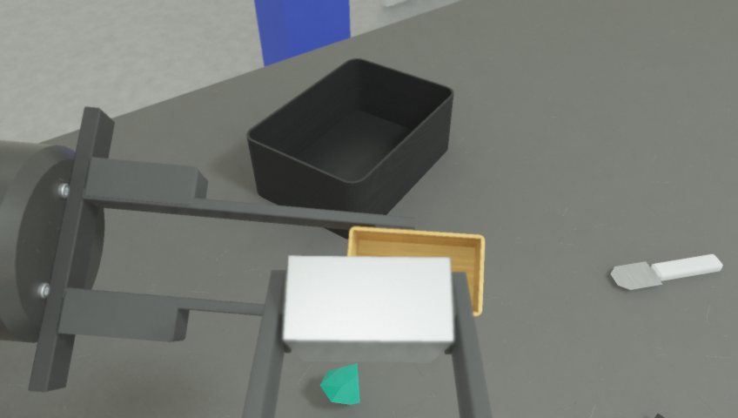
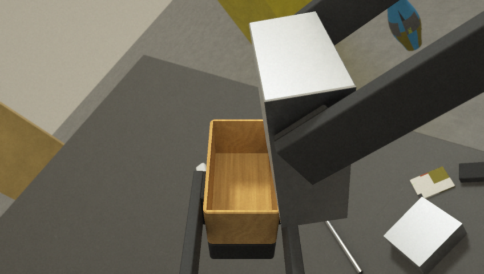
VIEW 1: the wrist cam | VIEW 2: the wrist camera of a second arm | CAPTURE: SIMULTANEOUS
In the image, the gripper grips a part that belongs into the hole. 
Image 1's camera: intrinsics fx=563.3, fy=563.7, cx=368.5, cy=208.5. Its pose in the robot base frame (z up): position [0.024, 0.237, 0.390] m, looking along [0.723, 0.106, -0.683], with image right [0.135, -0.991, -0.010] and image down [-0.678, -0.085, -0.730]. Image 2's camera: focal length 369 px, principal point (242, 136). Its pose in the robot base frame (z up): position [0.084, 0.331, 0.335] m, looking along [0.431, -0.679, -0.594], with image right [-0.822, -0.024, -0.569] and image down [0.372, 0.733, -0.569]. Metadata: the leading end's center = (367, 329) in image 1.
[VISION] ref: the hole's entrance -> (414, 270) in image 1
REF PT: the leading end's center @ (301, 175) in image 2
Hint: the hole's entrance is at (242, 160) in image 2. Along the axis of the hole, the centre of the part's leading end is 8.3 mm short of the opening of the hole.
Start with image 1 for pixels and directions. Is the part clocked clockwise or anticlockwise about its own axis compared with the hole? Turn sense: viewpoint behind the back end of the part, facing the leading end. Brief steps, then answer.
Across its leading end, its midline runs from (305, 328) to (429, 329)
Matched to the hole, that would run from (305, 323) to (429, 334)
So it's rolled about 4° anticlockwise
Answer: anticlockwise

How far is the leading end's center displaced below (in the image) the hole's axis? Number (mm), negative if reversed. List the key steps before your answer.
Leading end at (367, 329), hole at (414, 270)
Gap along the axis ≈ 8.3 mm
Pushed straight in, it lands at (369, 329)
Its miss has a component of 59.1 px toward the bottom of the picture
Scale that way ≈ 3.03 px/mm
Offset = 59.1 / 3.03 = 19.5 mm
Answer: 19.5

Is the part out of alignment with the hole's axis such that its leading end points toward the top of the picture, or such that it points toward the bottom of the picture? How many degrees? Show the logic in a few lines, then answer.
Leading end at (367, 329)
30 mm back along its center line: (368, 312)
If it were straight, that would be at (357, 328)
The difference has a component of 16.3 px toward the top of the picture
At about 3.83 px/mm, that's 16.3 / 3.83 = 4.3 mm
Its back end leans asin(4.3 / 30) = 8° that way, so its leading end points toward the bottom of the picture
Answer: down, 8 degrees
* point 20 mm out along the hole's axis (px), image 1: (413, 262)
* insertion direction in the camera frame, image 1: [0.09, 0.21, 0.97]
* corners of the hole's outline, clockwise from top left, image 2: (213, 120), (270, 120), (277, 210), (206, 210)
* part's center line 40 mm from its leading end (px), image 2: (295, 79)
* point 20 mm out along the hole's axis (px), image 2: (242, 124)
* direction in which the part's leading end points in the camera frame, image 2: [0.15, 0.73, 0.67]
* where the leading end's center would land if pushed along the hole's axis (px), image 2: (299, 189)

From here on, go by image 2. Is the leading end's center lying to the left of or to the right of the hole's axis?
right

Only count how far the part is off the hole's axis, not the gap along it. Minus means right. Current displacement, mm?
-22.2 mm
